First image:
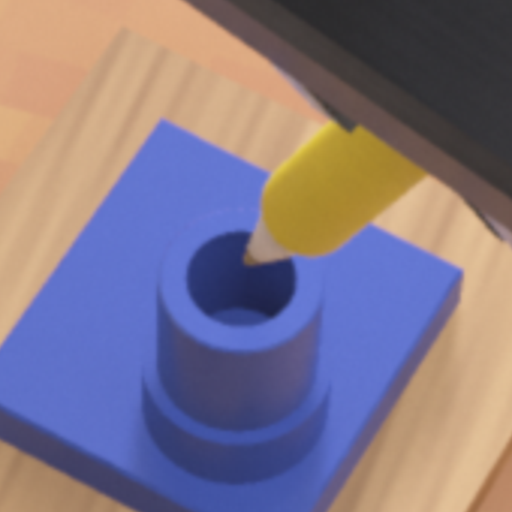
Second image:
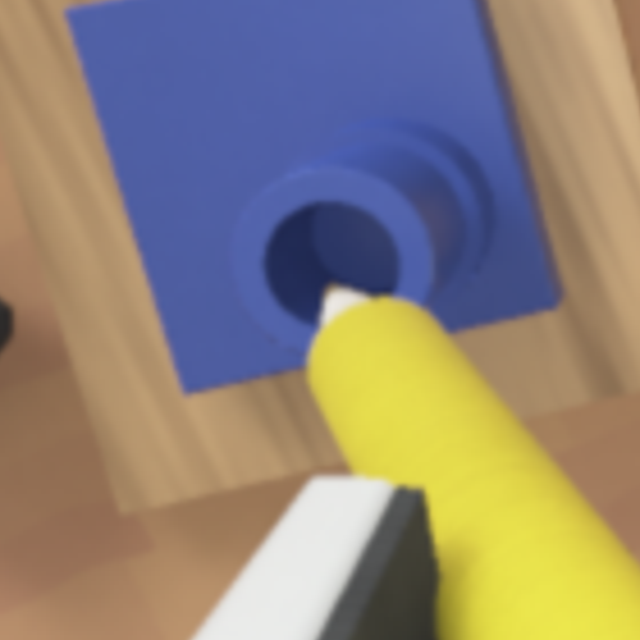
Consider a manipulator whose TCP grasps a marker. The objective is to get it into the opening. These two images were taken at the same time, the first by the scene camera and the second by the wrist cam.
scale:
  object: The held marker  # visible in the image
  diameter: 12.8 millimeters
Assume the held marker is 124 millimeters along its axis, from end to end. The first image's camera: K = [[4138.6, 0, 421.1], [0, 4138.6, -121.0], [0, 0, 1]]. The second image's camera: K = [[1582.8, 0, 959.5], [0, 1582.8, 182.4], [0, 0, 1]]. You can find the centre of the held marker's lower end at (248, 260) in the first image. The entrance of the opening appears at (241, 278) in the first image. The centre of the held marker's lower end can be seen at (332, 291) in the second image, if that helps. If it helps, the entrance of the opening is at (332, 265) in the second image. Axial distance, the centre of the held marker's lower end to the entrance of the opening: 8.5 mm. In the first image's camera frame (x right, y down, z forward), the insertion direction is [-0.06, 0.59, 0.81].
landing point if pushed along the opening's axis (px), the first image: (246, 293)
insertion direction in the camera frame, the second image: [-0.14, -0.15, 0.98]
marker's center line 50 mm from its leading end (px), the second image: (425, 432)

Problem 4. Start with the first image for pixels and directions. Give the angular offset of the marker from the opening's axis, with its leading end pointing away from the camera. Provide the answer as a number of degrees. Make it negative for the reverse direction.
16

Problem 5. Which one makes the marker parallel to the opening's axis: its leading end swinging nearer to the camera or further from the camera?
nearer

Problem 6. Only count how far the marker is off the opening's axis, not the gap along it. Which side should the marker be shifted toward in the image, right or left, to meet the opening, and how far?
Left, 0.8 mm

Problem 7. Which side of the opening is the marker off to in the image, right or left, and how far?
Right, 0.8 mm

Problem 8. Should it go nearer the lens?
No

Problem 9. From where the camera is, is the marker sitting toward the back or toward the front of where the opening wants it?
front

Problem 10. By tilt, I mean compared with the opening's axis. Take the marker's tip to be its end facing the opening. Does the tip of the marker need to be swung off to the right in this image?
Yes.

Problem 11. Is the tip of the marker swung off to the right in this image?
No.
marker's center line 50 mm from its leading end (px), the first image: (357, 166)
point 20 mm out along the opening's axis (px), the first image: (245, 201)
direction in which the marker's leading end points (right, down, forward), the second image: [-0.49, -0.18, 0.85]
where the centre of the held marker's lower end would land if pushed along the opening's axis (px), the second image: (350, 275)
